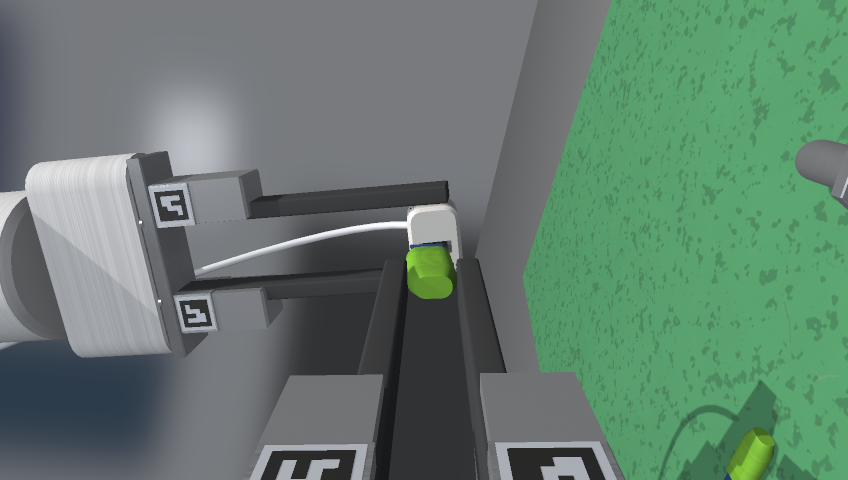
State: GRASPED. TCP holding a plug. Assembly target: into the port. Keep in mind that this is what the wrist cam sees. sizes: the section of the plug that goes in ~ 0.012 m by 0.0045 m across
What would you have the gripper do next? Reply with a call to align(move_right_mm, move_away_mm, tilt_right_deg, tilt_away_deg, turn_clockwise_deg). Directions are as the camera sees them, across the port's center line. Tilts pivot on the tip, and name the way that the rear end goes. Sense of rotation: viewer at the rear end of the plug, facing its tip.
align(3.5, 2.6, -2, 0, -5)

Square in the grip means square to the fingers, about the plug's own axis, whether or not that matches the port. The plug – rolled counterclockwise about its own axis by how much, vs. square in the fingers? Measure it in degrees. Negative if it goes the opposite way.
0
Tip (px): (426, 249)
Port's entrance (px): (435, 248)
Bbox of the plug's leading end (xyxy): [410, 243, 442, 256]
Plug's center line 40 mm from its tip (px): (433, 286)
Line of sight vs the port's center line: 16 deg
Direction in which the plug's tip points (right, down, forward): [-0.05, -0.26, 0.96]
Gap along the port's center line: 1.0 cm
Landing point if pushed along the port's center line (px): (426, 242)
